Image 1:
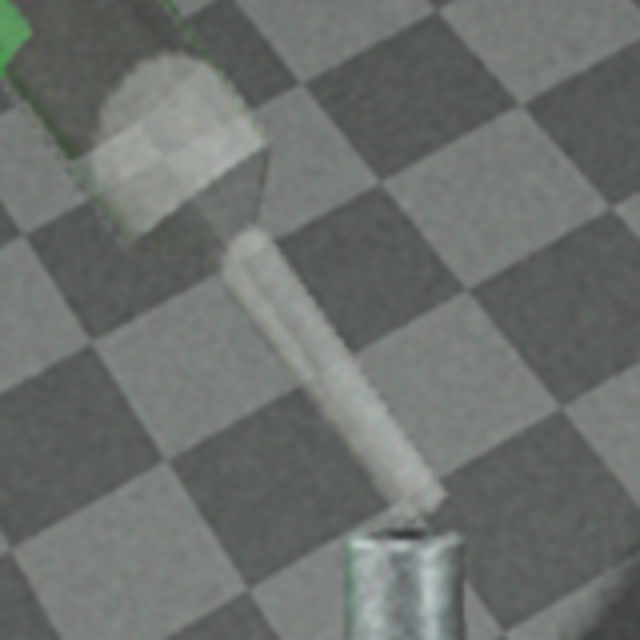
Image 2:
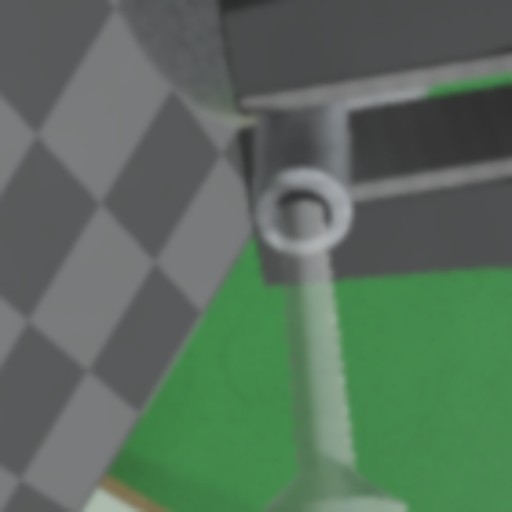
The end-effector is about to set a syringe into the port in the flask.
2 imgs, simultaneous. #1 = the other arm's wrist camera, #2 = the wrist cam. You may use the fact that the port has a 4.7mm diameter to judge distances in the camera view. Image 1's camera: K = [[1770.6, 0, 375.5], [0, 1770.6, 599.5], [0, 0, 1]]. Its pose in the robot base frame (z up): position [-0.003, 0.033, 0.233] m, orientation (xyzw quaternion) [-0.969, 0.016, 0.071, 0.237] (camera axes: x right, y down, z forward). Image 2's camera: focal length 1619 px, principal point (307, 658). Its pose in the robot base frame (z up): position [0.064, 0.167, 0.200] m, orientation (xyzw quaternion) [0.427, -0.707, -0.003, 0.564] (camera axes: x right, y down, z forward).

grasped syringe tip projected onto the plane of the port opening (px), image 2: (300, 198)
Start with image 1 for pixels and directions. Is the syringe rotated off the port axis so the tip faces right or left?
right
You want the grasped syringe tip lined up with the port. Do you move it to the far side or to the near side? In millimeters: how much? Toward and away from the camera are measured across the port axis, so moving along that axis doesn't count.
far side, 0.1 mm
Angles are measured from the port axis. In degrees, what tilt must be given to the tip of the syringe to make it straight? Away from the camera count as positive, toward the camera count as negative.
-3°
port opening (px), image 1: (403, 534)
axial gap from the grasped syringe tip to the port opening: 1.5 mm
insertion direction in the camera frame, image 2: [0.00, -0.76, 0.65]
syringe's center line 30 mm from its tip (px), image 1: (130, 103)
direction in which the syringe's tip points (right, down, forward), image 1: [0.59, 0.79, 0.17]
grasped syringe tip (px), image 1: (426, 510)
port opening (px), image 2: (301, 215)
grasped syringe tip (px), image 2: (300, 210)
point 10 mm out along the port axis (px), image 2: (301, 295)
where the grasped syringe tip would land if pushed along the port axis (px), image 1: (426, 534)
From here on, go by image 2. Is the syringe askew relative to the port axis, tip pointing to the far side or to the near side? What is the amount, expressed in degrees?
near side, 35 deg
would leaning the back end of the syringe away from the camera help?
no
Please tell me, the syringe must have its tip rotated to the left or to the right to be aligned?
To the right.
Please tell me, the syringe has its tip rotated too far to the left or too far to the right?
Too far to the left.
